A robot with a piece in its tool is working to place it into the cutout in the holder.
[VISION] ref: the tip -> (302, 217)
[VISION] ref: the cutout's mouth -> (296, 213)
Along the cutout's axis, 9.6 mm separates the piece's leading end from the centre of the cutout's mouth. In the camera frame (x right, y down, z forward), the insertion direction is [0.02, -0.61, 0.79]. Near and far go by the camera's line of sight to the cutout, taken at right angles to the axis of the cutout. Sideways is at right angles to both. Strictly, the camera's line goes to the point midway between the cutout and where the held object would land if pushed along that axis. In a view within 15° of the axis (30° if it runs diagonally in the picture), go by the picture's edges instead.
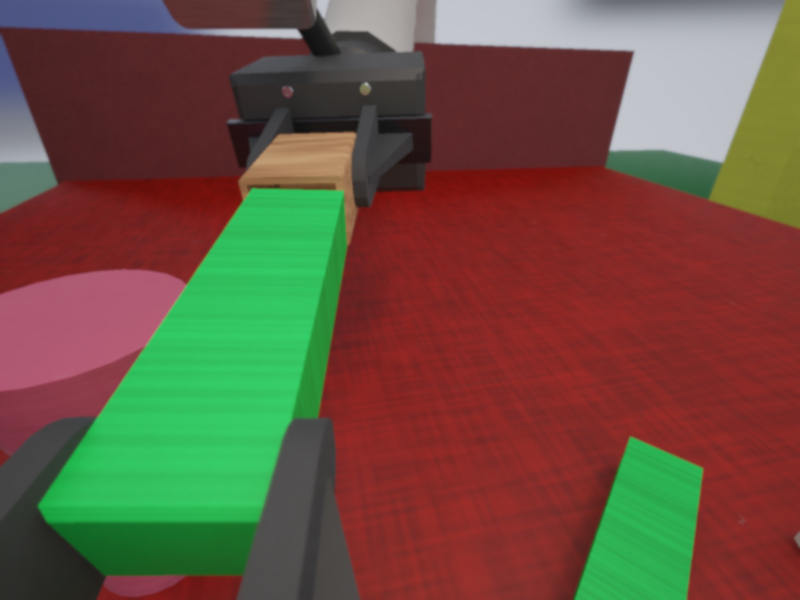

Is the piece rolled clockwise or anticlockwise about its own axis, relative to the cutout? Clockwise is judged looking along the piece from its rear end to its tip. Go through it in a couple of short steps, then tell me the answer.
Across its tip, its midline runs from (263, 216) to (341, 217)
Matched to the cutout, that would run from (263, 218) to (341, 215)
So it's rolled about 4° clockwise
Answer: Clockwise
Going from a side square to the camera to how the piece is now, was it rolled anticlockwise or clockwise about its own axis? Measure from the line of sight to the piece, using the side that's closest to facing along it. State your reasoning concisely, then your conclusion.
Across its tip, its midline runs from (263, 216) to (341, 217)
Square to the camera, that would run from (263, 201) to (339, 232)
So it's rolled about 25° anticlockwise
Answer: Anticlockwise
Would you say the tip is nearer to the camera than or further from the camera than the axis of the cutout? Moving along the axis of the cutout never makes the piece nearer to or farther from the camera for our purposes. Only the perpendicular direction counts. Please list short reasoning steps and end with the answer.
Tip at (302, 217), cutout at (296, 213)
Gap along the axis ≈ 9.6 mm
Pushed straight in, it lands at (308, 203)
Its miss has a component of 14.8 px nearer to the camera
Scale that way ≈ 2.77 px/mm
Offset = 14.8 / 2.77 = 5.3 mm
Answer: Nearer
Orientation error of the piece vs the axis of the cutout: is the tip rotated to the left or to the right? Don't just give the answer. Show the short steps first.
Tip at (302, 217)
50 mm back along its center line: (259, 329)
If it were straight, that would be at (250, 329)
The difference has a component of 8.5 px to the right
At about 5.18 px/mm, that's 8.5 / 5.18 = 1.6 mm
Its rear end leans asin(1.6 / 50) = 2° that way, so its tip points to the left
Answer: Left
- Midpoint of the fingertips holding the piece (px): (217, 433)
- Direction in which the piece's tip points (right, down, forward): [-0.01, -0.61, 0.79]
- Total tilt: 2°
